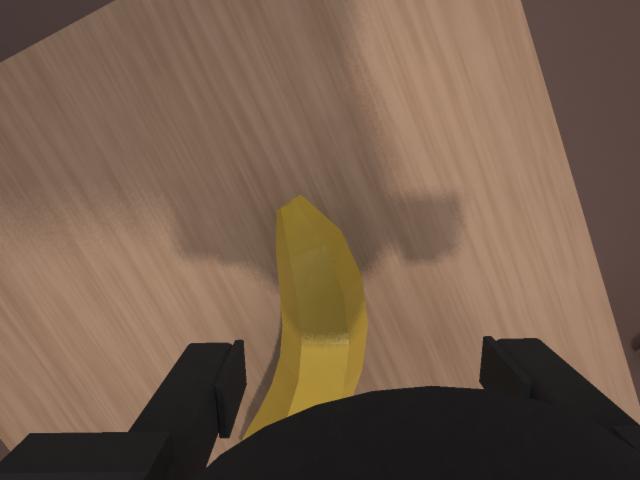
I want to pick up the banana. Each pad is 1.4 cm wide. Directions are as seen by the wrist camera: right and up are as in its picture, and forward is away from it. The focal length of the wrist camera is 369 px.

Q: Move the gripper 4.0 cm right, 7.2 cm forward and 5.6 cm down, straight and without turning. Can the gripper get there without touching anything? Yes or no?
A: No

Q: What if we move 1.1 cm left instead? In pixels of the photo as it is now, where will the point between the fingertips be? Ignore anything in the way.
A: (320, 360)

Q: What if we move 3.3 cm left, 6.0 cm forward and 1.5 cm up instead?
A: (270, 279)

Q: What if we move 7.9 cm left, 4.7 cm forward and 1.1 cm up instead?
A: (147, 293)

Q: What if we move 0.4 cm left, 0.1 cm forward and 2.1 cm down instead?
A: (346, 438)

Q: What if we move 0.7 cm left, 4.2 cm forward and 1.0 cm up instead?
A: (332, 296)

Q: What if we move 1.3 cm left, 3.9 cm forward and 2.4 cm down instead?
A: (314, 390)

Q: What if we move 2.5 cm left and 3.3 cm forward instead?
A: (281, 330)
